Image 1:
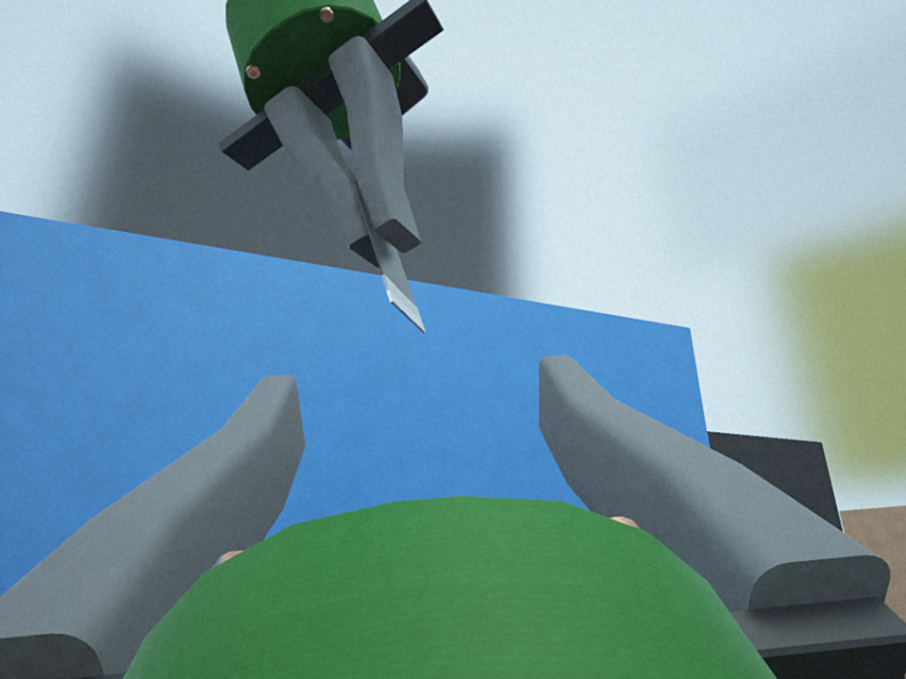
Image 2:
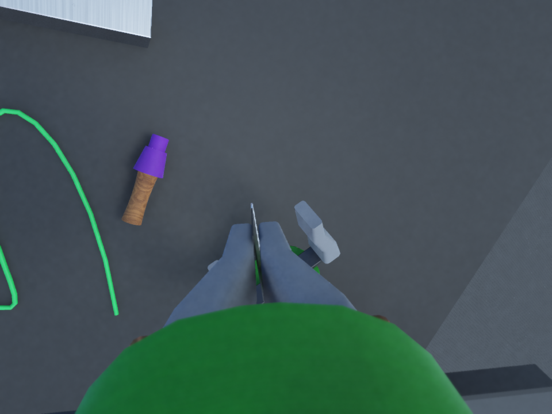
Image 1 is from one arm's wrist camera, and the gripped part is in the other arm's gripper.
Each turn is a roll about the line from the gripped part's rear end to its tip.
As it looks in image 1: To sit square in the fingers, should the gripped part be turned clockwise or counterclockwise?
counterclockwise

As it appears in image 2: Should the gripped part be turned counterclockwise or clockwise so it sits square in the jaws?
clockwise

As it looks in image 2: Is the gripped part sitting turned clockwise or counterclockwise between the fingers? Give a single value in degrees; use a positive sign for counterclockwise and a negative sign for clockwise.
5

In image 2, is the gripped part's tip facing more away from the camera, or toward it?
away
